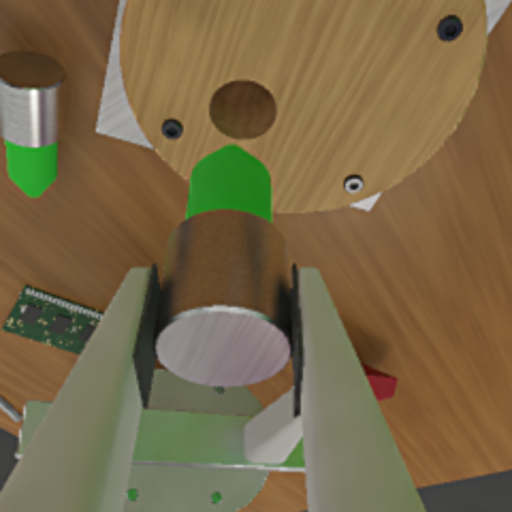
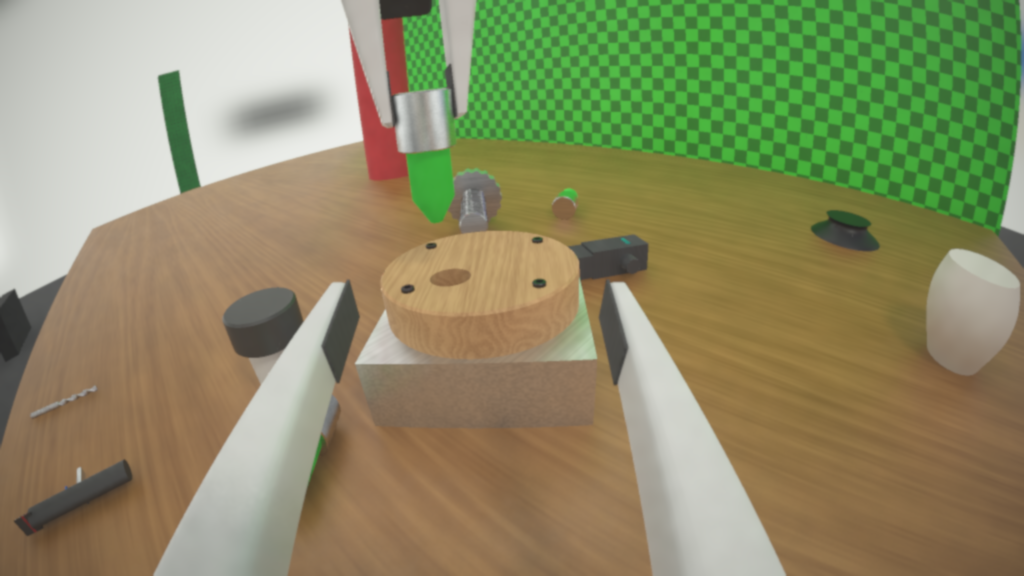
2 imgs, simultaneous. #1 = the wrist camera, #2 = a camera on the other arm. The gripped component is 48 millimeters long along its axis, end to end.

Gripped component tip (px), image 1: (232, 153)
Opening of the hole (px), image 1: (242, 111)
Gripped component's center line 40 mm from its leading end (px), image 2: (423, 112)
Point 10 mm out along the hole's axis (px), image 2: (446, 252)
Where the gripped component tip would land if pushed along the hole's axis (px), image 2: (444, 274)
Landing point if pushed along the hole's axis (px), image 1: (234, 96)
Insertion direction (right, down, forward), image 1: [0.00, -0.74, 0.67]
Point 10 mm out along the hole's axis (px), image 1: (242, 136)
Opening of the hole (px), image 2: (450, 277)
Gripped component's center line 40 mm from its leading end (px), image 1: (225, 310)
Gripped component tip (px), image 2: (436, 221)

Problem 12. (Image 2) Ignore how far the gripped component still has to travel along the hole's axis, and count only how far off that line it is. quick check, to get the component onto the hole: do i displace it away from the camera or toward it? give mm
toward the camera, 3.6 mm

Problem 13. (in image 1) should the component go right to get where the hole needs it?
yes
